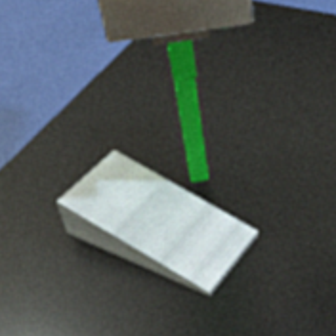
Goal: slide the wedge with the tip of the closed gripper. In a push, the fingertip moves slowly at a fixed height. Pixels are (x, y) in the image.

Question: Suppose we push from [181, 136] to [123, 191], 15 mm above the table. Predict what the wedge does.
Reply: It slides, and turns counterclockwise by about 25° (seen from above).
